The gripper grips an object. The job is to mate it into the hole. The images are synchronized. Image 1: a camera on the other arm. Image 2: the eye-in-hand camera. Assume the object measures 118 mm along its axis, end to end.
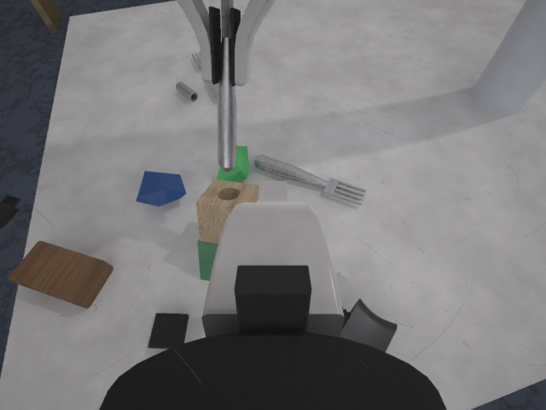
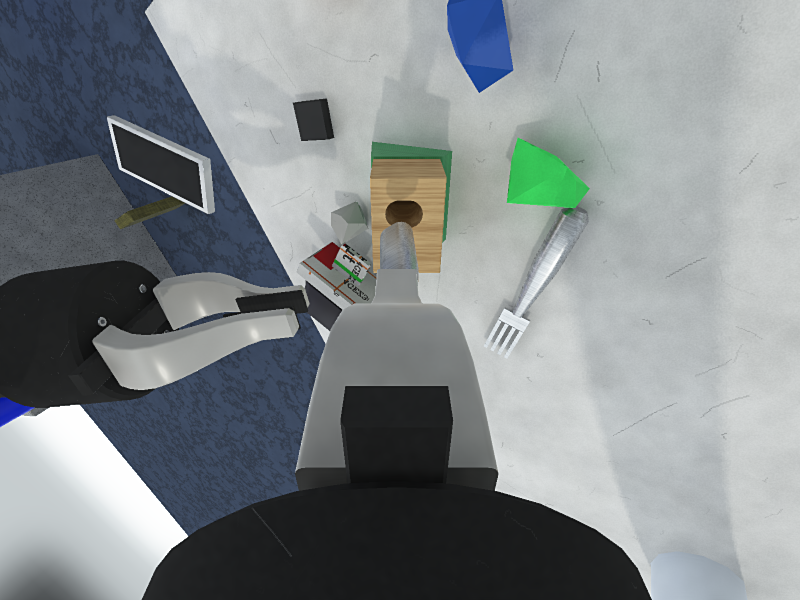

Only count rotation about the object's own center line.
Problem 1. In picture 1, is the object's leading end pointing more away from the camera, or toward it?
Away
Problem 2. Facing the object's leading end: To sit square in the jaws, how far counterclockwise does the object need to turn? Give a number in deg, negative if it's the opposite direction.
31
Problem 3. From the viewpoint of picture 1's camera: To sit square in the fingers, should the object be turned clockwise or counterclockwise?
Clockwise
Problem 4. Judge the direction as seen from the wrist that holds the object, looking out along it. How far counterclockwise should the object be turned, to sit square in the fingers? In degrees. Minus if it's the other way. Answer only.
-31
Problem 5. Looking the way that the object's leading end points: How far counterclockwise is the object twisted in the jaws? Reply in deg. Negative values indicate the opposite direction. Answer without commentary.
31
